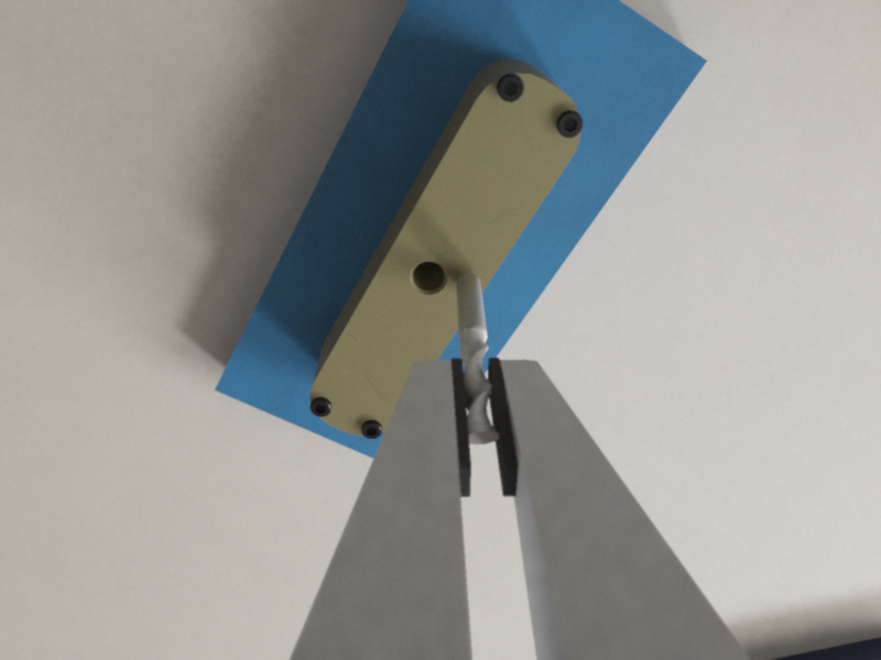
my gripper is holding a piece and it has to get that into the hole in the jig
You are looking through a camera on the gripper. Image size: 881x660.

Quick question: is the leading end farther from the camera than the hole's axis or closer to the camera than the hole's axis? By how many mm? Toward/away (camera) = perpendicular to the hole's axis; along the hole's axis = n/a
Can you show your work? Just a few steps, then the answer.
Leading end at (468, 283), hole at (428, 277)
Gap along the axis ≈ 1.4 mm
Pushed straight in, it lands at (467, 280)
Its miss has a component of 5.5 px farther from the camera
Scale that way ≈ 3.32 px/mm
Offset = 5.5 / 3.32 = 1.7 mm
Final answer: Farther, 1.7 mm
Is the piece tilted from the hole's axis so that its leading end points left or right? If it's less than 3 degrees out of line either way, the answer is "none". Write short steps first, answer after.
Leading end at (468, 283)
50 mm back along its center line: (476, 380)
If it were straight, that would be at (480, 383)
The difference has a component of 3.1 px left
At about 4.79 px/mm, that's 3.1 / 4.79 = 0.6 mm
Its tail end leans asin(0.6 / 50) = 1° that way, so its leading end points right
Final answer: none
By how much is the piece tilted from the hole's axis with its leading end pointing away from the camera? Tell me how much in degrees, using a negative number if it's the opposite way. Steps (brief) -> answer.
If it were straight, the piece would be seen about 25° from end-on
It's seen about 24° from end-on
Its tail end leans 25 - 24 = 1° closer to the camera, so its leading end points farther from the camera
Final answer: 1
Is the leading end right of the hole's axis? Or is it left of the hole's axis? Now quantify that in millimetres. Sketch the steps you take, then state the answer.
Leading end at (468, 283), hole at (428, 277)
Gap along the axis ≈ 1.4 mm
Pushed straight in, it lands at (467, 280)
Its miss has a component of 39.0 px right
Scale that way ≈ 3.64 px/mm
Offset = 39.0 / 3.64 = 10.7 mm
Final answer: Right, 10.7 mm
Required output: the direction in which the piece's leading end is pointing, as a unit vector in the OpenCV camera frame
[0.00, -0.47, 0.88]
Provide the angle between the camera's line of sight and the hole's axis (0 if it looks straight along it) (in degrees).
24 degrees
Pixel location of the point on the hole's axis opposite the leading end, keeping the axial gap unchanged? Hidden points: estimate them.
(428, 279)
